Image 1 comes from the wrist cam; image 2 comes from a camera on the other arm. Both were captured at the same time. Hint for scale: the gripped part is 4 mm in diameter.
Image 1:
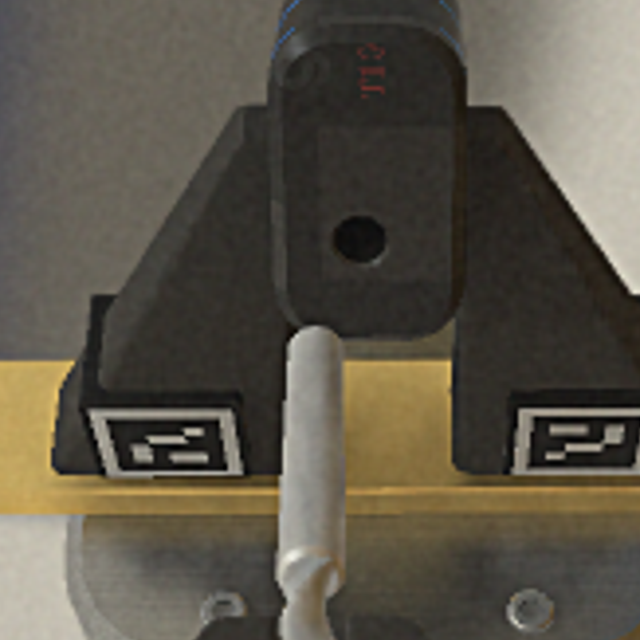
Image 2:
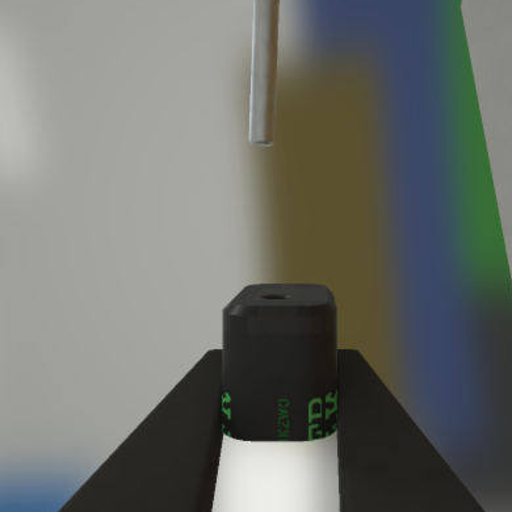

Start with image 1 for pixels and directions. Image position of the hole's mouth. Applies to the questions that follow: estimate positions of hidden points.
(360, 242)
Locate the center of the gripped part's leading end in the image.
(316, 348)
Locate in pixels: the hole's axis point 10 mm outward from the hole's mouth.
(357, 296)
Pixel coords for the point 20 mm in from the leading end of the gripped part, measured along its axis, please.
(312, 503)
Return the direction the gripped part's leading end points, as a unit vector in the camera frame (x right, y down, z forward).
[-0.06, -0.44, 0.90]
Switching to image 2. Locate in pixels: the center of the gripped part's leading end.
(261, 144)
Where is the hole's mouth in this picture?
(277, 296)
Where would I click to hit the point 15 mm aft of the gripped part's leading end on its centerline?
(264, 50)
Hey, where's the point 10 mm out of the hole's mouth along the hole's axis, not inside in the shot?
(277, 231)
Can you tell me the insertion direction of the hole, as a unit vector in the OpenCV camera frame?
[0.00, 1.00, -0.01]
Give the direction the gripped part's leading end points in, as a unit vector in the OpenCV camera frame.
[-0.03, 1.00, -0.01]
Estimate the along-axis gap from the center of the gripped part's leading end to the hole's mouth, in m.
0.024
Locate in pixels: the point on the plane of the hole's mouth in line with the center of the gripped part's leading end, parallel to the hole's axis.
(261, 294)
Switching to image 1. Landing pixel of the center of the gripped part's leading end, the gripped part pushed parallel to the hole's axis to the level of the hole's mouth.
(329, 213)
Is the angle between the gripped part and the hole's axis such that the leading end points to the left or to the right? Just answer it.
left
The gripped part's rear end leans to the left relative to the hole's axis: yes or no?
no
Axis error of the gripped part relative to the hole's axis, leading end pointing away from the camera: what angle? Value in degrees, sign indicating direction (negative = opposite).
0
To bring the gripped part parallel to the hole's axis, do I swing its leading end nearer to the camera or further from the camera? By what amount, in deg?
0°
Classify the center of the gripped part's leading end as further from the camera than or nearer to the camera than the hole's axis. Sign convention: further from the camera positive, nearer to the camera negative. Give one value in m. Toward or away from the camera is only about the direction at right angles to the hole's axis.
-0.003
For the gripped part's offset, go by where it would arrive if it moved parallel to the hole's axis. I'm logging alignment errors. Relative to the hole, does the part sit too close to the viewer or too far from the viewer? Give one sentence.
It sits too close to the viewer.
